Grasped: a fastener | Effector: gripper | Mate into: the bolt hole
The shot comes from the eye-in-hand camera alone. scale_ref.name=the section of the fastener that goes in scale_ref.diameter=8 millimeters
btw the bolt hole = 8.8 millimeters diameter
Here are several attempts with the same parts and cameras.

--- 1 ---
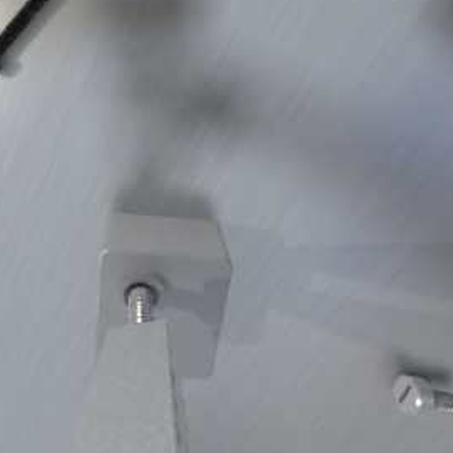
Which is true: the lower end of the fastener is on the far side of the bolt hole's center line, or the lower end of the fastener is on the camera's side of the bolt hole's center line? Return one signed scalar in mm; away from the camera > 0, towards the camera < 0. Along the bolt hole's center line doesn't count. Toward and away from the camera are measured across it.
0.0
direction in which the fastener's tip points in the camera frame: [0.02, -0.37, 0.93]

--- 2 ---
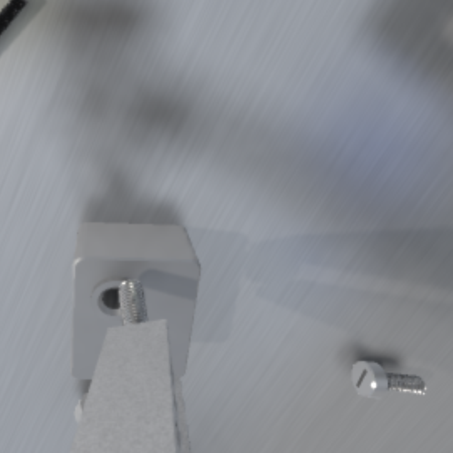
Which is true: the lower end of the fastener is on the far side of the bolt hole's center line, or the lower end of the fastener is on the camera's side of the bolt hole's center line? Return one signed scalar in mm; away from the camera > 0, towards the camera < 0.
-8.1
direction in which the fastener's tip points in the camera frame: [-0.10, -0.49, 0.86]

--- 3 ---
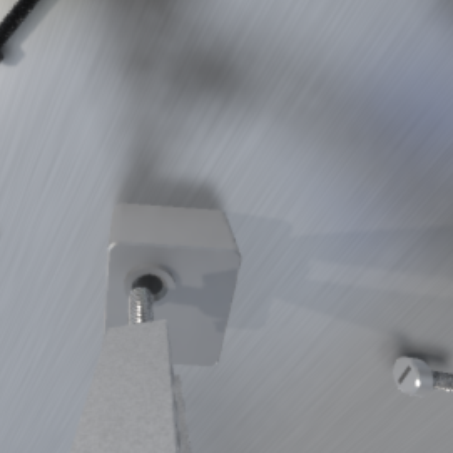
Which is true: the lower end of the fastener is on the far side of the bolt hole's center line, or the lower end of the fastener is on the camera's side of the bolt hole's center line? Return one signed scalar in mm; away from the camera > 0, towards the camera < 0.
2.5
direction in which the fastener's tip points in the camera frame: [0.02, -0.37, 0.93]

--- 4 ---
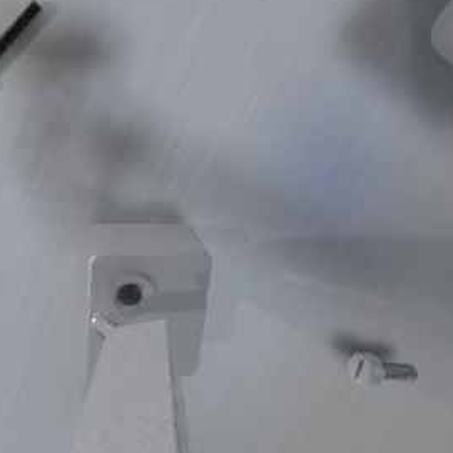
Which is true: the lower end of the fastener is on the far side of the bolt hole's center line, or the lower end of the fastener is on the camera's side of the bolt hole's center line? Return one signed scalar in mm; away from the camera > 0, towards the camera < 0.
0.7
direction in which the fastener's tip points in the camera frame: [-0.46, -0.10, 0.88]

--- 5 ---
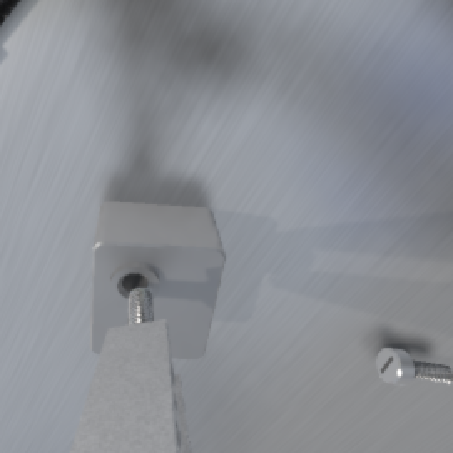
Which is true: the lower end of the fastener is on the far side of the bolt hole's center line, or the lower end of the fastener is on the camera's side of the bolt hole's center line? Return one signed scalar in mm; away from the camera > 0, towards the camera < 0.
1.6
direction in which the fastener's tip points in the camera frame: [0.02, -0.37, 0.93]

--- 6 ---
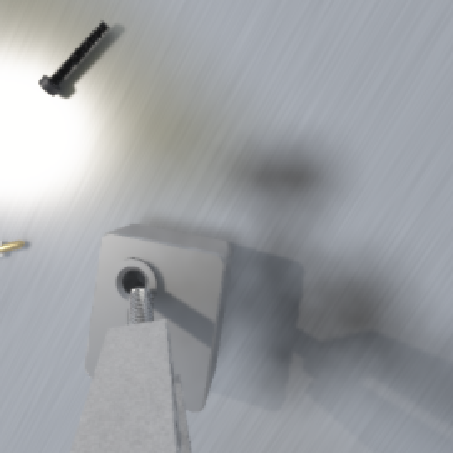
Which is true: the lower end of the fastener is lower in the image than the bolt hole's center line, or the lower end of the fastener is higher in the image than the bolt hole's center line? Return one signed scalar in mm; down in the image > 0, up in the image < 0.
3.4
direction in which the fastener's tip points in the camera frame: [0.02, -0.37, 0.93]

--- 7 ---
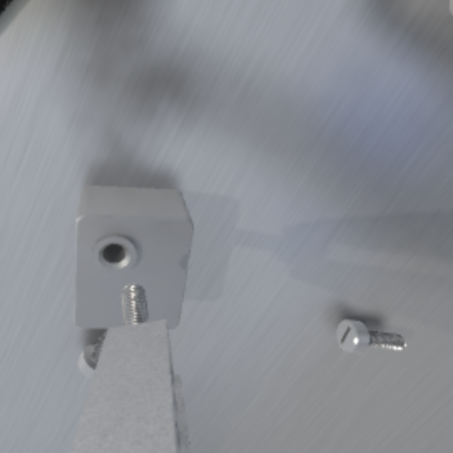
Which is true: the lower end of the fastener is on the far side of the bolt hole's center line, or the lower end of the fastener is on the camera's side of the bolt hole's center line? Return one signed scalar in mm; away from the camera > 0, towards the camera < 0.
0.7
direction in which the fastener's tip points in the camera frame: [-0.07, -0.43, 0.90]

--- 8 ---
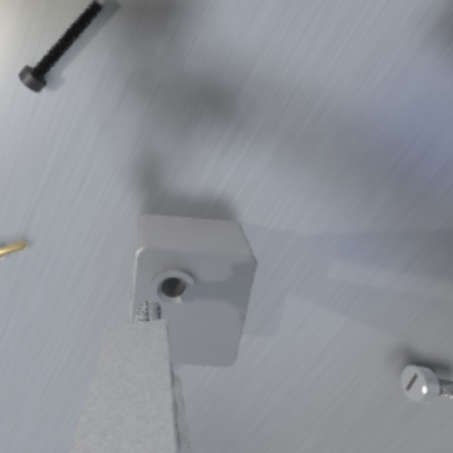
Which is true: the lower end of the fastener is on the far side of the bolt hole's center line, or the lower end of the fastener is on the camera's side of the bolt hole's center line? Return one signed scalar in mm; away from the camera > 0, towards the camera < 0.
-2.0
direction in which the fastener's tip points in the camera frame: [0.14, -0.19, 0.97]
